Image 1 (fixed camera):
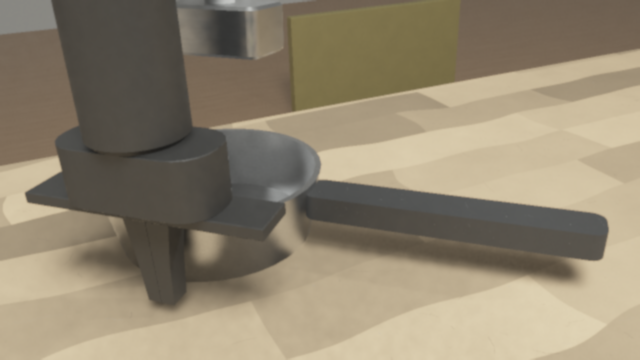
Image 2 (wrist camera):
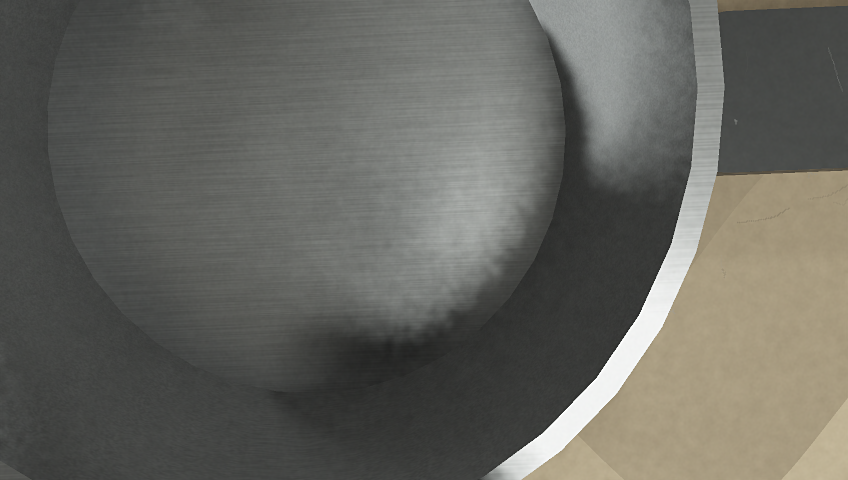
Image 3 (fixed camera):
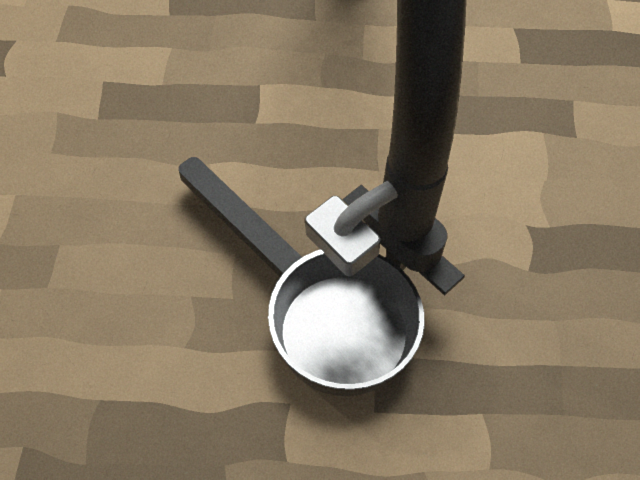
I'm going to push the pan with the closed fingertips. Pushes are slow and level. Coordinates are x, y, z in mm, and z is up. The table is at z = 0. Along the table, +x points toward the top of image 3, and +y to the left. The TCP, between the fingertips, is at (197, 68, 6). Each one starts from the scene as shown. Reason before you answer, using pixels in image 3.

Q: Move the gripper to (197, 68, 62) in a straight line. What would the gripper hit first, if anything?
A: Path of the gripper's tip: (395, 267) to (402, 235)
Height above the table: 6 mm to 62 mm
Nothing is in the way.
Answer: Nothing

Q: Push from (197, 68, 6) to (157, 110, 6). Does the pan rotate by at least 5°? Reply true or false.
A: Center of mass: (333, 315)
Path: (395, 267) to (348, 307)
Looking along the push, its line passes 1 mm left of the center of mass.
That leaves almost no lever to turn it.
Answer: false

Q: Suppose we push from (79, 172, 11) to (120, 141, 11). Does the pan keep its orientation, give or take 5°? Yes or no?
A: Center of mass: (333, 315)
Path: (273, 392) to (312, 345)
Looking along the push, its line passes 2 mm right of the center of mass.
That leaves almost no lever to turn it.
Answer: Yes

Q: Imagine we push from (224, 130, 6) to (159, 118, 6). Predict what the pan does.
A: Center of mass: (333, 315)
Path: (324, 240) to (339, 305)
Looking along the push, its line passes 8 mm left of the center of mass.
Pushing on the left turns it clockwise.
Answer: It slides, and turns clockwise by about 10° (seen from above).

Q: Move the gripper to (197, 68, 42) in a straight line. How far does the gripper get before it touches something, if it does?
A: Path of the gripper's tip: (395, 267) to (399, 247)
Height above the table: 6 mm to 42 mm
Nothing is in the way.
Answer: All the way
